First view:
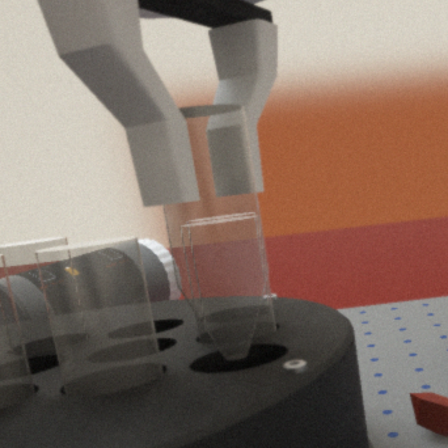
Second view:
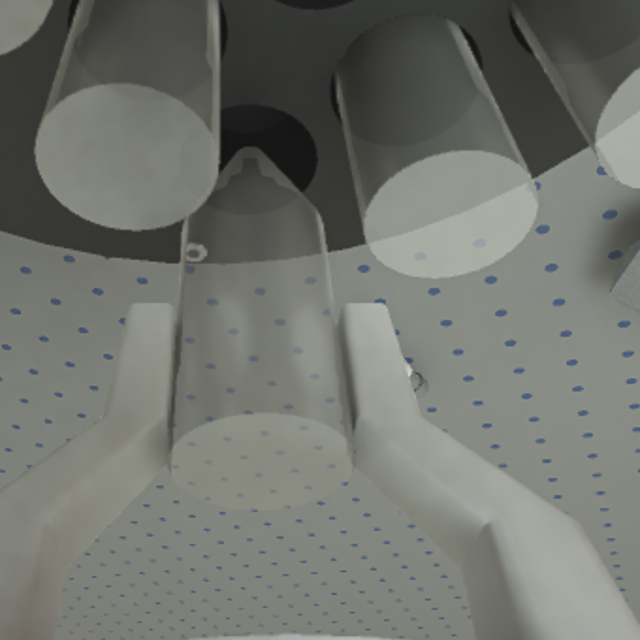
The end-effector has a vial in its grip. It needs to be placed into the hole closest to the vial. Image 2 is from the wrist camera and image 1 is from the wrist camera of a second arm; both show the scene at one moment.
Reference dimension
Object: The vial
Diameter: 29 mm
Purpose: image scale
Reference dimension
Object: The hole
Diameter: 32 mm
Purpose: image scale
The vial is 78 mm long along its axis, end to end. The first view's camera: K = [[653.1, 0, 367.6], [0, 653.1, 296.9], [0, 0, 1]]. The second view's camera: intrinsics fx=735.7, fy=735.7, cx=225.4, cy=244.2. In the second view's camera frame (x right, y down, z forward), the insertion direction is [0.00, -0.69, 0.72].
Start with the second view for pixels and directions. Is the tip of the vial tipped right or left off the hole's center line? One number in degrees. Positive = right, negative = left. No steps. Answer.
0

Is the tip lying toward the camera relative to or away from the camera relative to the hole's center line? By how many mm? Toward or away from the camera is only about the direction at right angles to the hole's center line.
Toward, 1 mm

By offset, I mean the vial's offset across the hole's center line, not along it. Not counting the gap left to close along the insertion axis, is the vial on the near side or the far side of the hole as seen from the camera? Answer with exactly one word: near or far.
near

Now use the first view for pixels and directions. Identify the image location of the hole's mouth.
(239, 357)

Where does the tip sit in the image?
(236, 356)

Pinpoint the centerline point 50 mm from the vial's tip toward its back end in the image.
(211, 202)

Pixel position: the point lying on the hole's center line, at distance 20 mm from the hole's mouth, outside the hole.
(229, 297)

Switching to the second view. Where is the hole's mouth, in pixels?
(248, 163)

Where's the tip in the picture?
(249, 159)

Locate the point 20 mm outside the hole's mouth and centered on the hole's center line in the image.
(250, 221)

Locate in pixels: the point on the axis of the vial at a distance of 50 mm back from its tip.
(256, 327)

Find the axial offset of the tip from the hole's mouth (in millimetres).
0 mm

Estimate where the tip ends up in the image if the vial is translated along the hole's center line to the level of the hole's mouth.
(249, 159)

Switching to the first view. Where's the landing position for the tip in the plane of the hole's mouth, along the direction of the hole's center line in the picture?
(236, 357)
